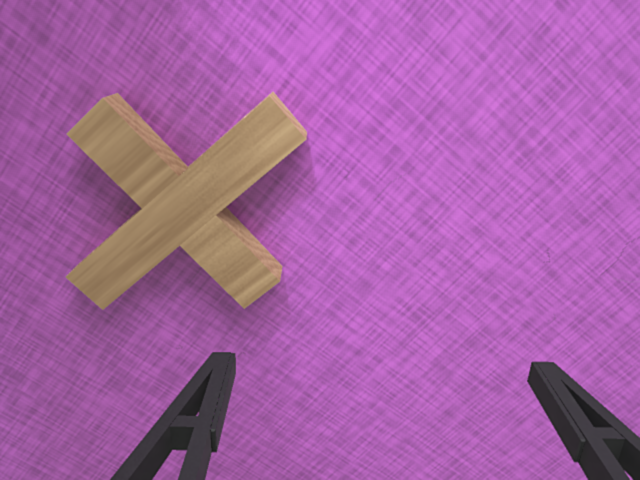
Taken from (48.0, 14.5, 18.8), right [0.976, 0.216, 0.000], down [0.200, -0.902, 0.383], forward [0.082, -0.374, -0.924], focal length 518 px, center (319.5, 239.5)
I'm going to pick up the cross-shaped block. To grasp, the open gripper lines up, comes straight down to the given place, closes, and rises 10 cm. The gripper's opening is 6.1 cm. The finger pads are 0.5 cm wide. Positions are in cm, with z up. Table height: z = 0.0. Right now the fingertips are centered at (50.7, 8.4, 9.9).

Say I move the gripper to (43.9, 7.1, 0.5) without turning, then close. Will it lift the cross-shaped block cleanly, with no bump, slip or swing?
Yes

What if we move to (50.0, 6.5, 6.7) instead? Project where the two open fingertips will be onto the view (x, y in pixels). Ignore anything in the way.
(217, 343) and (437, 350)

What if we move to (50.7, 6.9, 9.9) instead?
(225, 416) and (504, 424)

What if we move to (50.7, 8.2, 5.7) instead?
(257, 279) and (471, 285)

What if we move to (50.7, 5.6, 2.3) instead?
(255, 298) and (423, 304)

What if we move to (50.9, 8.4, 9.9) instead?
(246, 364) and (538, 372)

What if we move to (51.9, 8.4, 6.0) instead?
(299, 286) and (517, 292)

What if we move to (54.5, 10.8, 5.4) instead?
(411, 216) and (631, 224)
